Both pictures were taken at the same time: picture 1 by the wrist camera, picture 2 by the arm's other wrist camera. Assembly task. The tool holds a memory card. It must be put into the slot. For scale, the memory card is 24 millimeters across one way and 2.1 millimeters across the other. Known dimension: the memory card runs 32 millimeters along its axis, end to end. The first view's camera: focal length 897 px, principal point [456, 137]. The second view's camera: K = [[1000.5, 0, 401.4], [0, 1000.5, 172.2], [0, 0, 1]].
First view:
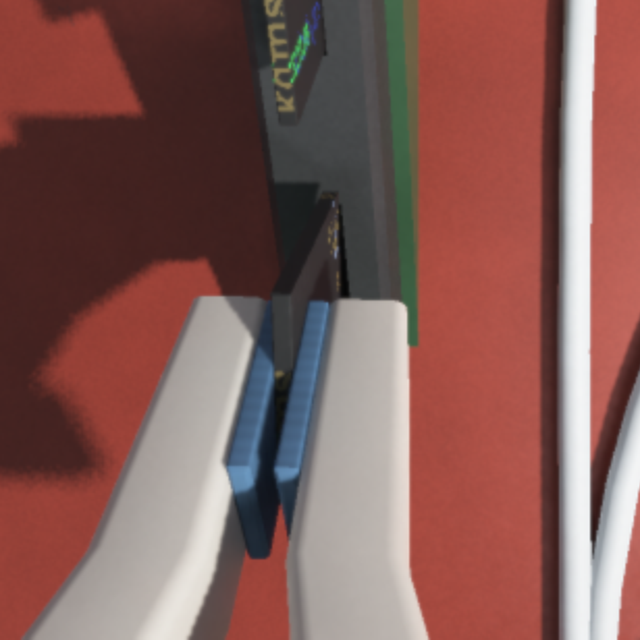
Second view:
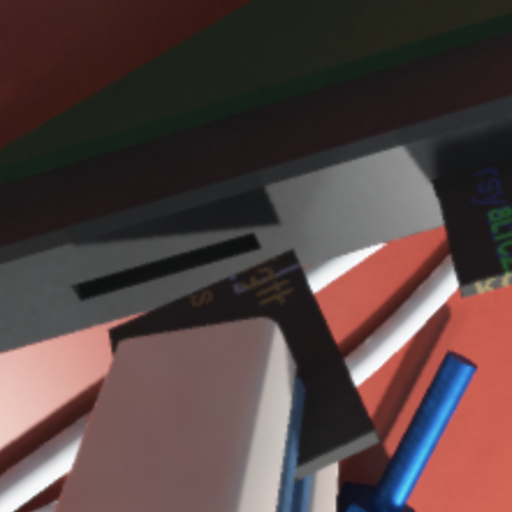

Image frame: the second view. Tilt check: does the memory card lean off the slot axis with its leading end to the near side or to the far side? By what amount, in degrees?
6.7° to the far side
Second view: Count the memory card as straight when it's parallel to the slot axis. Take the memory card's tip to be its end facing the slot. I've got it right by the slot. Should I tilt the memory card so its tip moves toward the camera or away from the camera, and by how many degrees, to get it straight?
Tip toward the camera, 6.7°
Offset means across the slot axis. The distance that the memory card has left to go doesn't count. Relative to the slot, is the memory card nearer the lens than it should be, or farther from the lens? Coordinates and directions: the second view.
Nearer
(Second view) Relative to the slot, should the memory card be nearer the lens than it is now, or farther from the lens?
Farther
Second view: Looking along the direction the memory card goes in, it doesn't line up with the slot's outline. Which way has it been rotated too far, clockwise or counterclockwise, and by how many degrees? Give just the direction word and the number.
clockwise 1.7
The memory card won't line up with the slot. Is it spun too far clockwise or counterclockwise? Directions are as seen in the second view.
It's spun 1.7° too far clockwise.
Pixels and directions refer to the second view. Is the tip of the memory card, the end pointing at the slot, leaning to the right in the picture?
No
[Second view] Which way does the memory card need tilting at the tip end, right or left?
Right
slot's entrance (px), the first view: [338, 273]
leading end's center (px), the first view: [332, 272]
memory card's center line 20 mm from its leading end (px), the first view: [305, 342]
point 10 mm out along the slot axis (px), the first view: [328, 318]
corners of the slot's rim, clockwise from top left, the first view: [321, 204], [341, 204], [353, 335], [335, 335]
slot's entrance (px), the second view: [166, 267]
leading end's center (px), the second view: [204, 293]
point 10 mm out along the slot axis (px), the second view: [159, 322]
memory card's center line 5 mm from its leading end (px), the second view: [212, 318]
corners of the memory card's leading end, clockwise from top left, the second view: [107, 328], [292, 247], [298, 259], [114, 340]
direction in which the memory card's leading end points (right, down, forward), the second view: [-0.34, -0.49, 0.80]
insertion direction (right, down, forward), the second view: [-0.11, -0.58, 0.81]
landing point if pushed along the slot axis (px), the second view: [207, 258]
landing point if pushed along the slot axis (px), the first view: [338, 244]
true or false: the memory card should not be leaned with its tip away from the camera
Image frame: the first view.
true
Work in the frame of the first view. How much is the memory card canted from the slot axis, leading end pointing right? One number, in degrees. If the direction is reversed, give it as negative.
3.6
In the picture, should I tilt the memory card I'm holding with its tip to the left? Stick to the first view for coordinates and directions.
Yes
